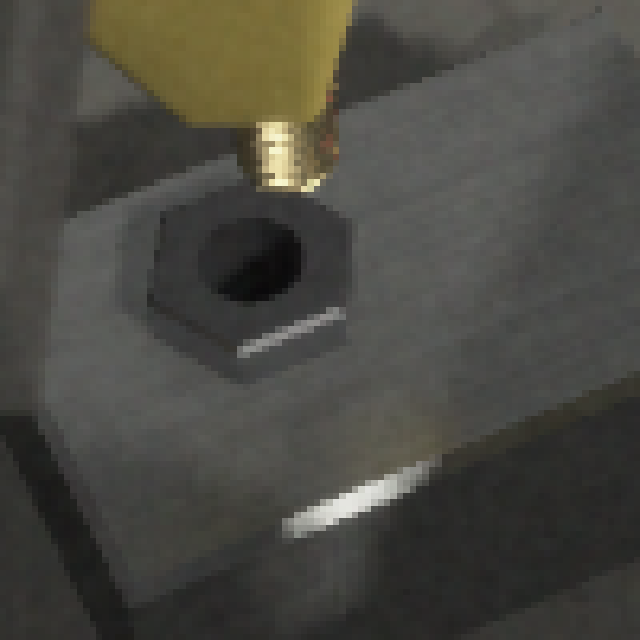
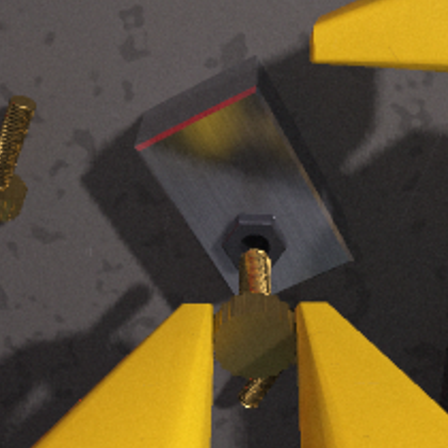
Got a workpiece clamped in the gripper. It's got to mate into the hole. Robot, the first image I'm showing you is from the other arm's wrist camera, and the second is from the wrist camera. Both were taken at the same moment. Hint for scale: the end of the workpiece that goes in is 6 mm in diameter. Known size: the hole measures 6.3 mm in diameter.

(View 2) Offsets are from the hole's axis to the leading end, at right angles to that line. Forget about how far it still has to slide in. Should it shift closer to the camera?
No
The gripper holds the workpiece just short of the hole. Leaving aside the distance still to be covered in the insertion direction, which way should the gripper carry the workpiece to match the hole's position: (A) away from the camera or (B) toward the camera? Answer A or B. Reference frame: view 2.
A
